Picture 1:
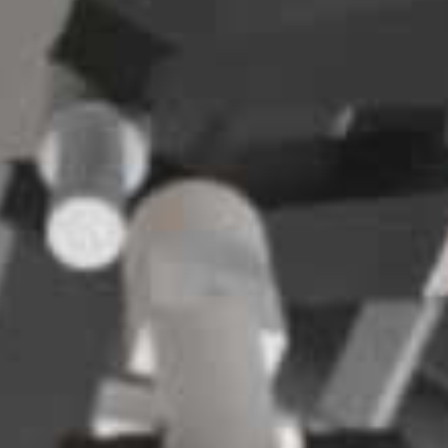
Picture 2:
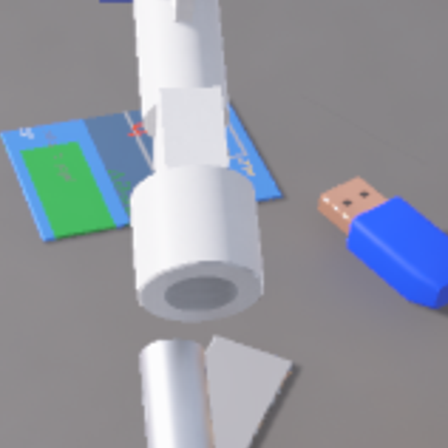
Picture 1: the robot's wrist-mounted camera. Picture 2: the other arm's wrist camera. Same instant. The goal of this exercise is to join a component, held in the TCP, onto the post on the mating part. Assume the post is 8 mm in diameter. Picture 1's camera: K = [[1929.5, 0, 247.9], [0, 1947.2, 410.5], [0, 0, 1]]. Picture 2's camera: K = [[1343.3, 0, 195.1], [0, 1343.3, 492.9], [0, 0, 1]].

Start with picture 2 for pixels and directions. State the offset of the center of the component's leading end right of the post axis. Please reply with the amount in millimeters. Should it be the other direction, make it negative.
4.2

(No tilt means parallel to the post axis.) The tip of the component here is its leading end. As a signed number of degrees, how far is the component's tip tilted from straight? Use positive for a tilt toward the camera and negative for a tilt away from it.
-2°

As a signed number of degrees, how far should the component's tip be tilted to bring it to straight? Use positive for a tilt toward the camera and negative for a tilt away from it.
+2°

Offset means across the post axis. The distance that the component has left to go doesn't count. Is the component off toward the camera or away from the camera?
toward the camera

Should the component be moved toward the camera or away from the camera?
away from the camera
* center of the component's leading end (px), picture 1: (194, 245)
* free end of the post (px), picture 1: (86, 233)
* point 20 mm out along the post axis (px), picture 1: (78, 321)
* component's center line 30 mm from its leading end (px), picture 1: (212, 386)
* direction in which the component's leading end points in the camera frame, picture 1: [-0.08, -0.50, 0.86]
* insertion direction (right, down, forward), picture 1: [-0.04, -0.51, 0.86]
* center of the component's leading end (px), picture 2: (201, 294)
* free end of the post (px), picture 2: (172, 354)
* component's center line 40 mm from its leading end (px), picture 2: (176, 8)
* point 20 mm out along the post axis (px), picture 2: (158, 215)
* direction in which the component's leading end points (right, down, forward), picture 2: [0.07, 0.95, -0.32]
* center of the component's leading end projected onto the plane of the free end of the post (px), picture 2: (202, 309)
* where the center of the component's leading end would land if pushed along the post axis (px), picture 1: (193, 237)

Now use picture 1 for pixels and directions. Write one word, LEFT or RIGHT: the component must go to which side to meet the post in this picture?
LEFT
